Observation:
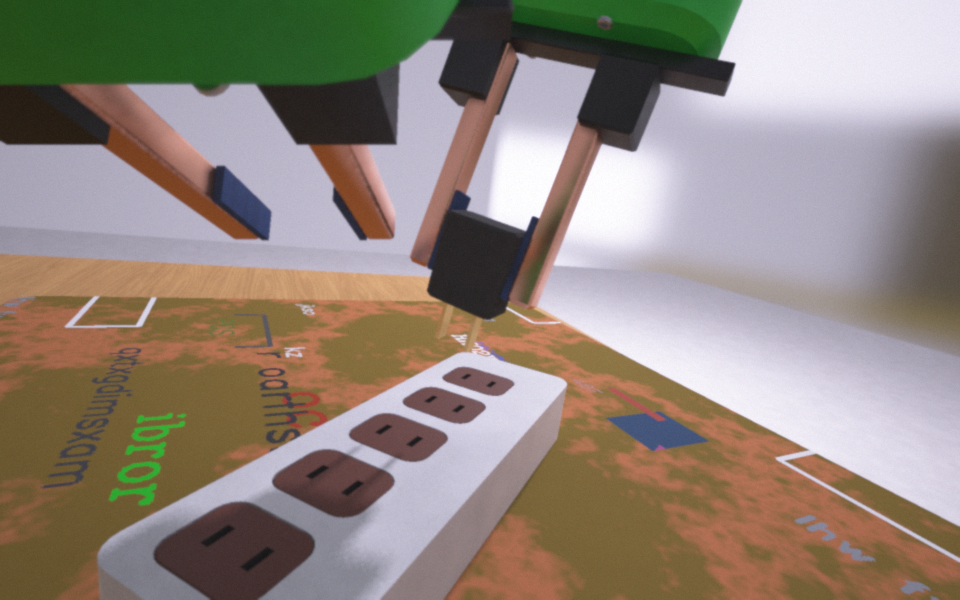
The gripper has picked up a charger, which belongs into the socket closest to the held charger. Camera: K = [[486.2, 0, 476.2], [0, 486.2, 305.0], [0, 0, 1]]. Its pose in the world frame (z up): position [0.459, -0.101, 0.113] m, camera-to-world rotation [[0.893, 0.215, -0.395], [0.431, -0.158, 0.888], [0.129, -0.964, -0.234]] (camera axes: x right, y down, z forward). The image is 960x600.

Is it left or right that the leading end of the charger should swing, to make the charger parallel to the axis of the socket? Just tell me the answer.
Right
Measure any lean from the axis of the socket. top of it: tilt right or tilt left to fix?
left
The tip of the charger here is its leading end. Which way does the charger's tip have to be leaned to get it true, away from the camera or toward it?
Toward
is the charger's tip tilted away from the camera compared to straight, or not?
yes
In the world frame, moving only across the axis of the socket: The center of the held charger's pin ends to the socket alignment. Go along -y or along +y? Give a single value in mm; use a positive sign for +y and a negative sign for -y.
0.0
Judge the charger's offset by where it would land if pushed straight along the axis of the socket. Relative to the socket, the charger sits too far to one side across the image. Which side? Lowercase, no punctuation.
right
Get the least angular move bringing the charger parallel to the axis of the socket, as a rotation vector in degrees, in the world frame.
[0, -9, 0]
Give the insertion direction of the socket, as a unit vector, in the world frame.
[0.00, 0.00, -1.00]
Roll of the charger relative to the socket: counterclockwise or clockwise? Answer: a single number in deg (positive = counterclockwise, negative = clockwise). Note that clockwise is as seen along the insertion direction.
0
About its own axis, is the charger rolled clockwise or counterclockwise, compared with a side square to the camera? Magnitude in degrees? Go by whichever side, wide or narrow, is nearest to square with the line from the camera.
Clockwise, 23 deg
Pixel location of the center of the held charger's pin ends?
(453, 343)
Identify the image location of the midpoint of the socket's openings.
(444, 403)
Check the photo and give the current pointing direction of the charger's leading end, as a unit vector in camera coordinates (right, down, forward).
[-0.27, 0.91, 0.30]
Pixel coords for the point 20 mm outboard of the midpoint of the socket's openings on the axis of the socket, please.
(450, 356)
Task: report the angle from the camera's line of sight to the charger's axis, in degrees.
67 deg
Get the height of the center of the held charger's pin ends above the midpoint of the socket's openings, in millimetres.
25.4 mm
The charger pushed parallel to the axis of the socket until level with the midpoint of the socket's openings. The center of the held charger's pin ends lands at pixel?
(446, 404)
